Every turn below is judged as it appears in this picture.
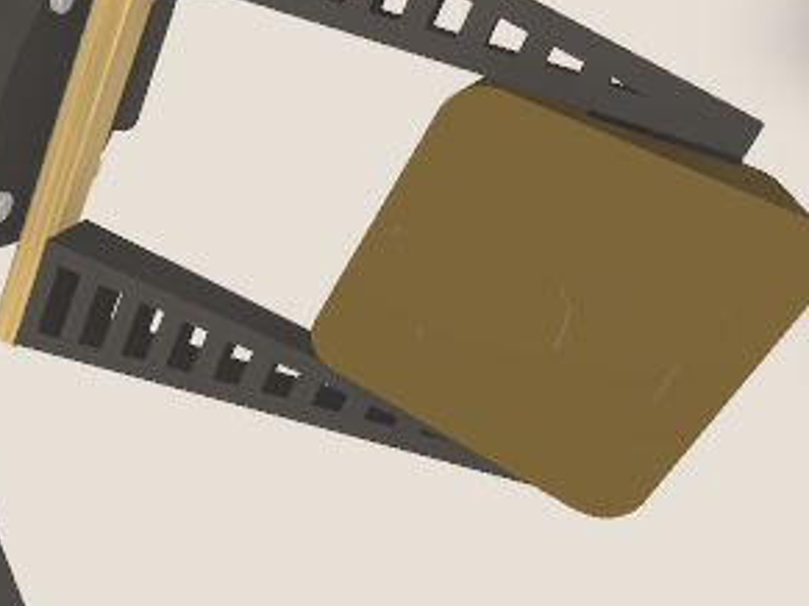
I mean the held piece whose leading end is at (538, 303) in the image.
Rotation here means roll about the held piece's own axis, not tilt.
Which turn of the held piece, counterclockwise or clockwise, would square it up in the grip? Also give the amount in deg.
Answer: Counterclockwise, 5°
